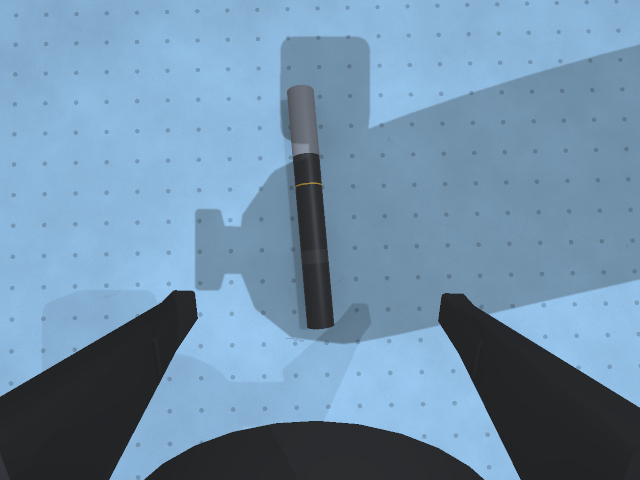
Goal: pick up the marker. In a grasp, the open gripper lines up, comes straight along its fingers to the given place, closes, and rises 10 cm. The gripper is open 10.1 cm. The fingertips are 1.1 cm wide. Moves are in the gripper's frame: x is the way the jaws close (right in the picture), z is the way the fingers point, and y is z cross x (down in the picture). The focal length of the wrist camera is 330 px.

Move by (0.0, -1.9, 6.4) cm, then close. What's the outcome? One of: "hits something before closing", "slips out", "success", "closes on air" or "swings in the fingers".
success

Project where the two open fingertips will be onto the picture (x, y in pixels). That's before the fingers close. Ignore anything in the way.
(233, 221) and (406, 223)
